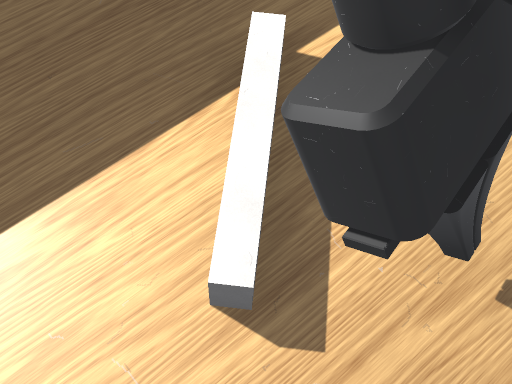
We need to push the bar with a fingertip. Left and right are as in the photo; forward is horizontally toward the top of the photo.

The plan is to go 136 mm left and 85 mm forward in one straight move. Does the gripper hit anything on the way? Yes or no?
Yes
